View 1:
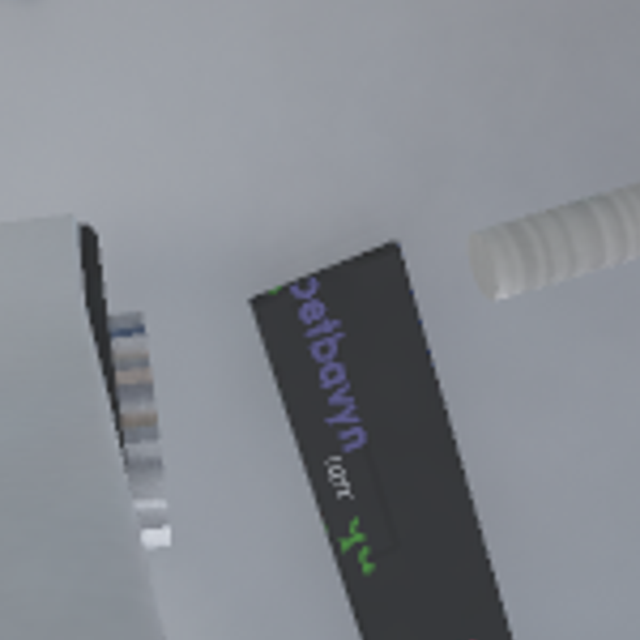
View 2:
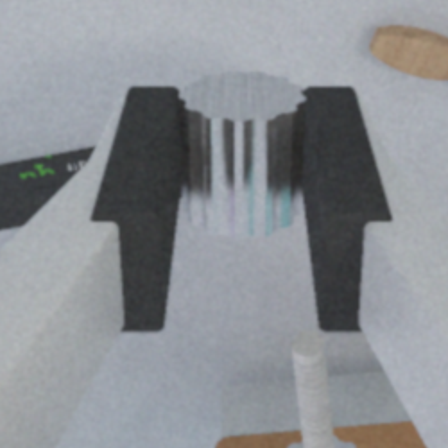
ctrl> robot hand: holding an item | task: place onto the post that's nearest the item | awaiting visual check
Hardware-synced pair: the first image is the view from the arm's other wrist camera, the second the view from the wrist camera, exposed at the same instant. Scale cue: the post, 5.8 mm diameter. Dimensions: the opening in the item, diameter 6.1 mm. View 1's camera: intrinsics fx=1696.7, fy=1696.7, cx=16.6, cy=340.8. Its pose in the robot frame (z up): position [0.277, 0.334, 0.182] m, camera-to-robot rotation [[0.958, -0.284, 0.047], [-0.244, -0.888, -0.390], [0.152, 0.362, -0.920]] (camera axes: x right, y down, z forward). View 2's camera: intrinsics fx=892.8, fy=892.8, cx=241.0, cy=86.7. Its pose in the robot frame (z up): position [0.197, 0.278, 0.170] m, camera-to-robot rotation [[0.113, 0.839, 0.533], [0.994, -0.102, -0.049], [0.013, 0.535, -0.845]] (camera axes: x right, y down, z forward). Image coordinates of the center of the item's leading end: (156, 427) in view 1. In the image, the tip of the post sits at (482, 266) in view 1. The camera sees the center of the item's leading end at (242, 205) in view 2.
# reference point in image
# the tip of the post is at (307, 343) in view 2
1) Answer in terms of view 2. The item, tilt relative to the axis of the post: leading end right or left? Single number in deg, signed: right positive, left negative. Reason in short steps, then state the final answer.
Leading end at (242, 205)
20 mm back along its center line: (242, 96)
If it were straight, that would be at (228, 106)
The difference has a component of 15.4 px right
At about 6.42 px/mm, that's 15.4 / 6.42 = 2.4 mm
Its tail end leans asin(2.4 / 20) = 7° that way, so its leading end points left
So: -7
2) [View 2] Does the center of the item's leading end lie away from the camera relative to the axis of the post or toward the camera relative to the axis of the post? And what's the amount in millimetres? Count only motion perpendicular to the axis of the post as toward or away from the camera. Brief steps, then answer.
View 2: leading end at (242, 205), post at (307, 343)
View 1: leading end at (156, 427), post at (482, 266)
Let g be the gap along the axis, d the offset away from view 2's camera, and s the offset to the right in view 2
s ≈ -8.1 mm
In view 2 it looks 22.8 mm out along the axis: 0.66 g + 0.75 d + 0.03 s = 22.8
In view 1 it looks 29.2 mm out along the axis: 0.95 g + 0.29 d - 0.12 s = 29.2
Solving: g = 27.8 mm, d = 6.3 mm
So: Away, 6.3 mm
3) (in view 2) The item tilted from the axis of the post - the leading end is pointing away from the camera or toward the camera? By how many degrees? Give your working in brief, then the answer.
Leading end at (242, 205)
20 mm back along its center line: (242, 96)
If it were straight, that would be at (228, 106)
The difference has a component of 10.5 px away from the camera
At about 3.5 px/mm, that's 10.5 / 3.5 = 3.0 mm
Its tail end leans asin(3.0 / 20) = 9° that way, so its leading end points toward the camera
So: Toward, 9 deg
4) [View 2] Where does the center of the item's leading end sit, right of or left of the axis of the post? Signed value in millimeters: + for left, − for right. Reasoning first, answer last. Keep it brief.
Leading end at (242, 205), post at (307, 343)
Gap along the axis ≈ 27.8 mm
Pushed straight on, it lands at (259, 322)
Its miss has a component of 45.2 px left
Scale that way ≈ 5.56 px/mm
Offset = 45.2 / 5.56 = 8.1 mm
So: +8.1
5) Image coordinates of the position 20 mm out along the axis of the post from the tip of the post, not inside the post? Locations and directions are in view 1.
(244, 337)
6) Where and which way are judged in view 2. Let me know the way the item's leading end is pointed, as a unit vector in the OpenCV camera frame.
[0.00, 0.92, 0.40]
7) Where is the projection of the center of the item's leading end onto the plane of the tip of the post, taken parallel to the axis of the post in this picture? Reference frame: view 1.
(468, 334)
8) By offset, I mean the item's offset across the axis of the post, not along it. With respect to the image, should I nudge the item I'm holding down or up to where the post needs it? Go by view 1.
up
